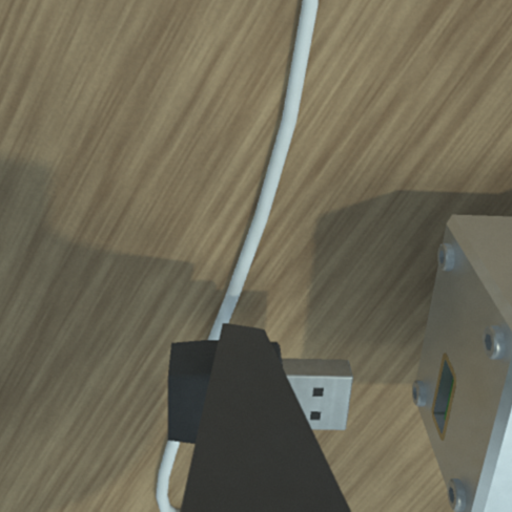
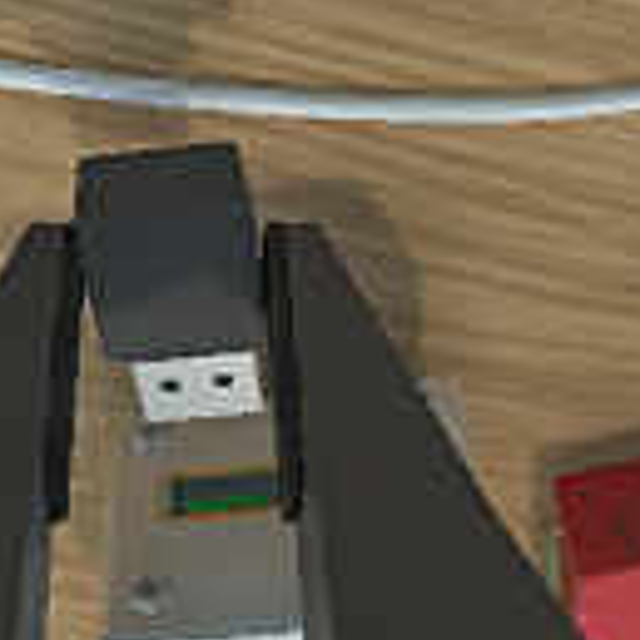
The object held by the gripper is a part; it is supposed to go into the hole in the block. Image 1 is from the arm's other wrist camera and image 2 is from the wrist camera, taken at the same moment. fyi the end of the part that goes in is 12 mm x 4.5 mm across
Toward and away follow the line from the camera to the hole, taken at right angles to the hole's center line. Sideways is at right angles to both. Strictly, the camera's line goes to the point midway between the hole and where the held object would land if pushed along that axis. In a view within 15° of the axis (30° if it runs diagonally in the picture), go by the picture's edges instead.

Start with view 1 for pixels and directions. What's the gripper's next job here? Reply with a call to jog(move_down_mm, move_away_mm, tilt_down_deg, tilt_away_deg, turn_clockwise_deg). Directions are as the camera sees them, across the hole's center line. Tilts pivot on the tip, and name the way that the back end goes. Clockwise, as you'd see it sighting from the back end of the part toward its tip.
jog(-0.1, 0.2, 0, 0, 0)
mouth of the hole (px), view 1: [443, 396]
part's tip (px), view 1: [347, 394]
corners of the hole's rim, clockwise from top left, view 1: [445, 357], [454, 379], [442, 435], [433, 412]
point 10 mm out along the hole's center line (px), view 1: [387, 395]
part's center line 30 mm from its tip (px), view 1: [175, 391]
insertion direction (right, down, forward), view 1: [1.00, 0.04, 0.03]
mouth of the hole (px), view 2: [223, 493]
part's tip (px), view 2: [204, 401]
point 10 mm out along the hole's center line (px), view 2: [212, 440]
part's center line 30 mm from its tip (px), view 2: [158, 188]
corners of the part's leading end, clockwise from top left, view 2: [146, 390], [261, 379], [264, 411], [145, 423]
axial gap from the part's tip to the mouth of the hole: 17 mm
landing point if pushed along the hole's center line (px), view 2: [223, 494]
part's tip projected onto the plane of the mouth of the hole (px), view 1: [444, 397]
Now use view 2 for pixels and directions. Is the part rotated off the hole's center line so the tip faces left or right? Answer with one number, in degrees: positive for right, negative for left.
0.5
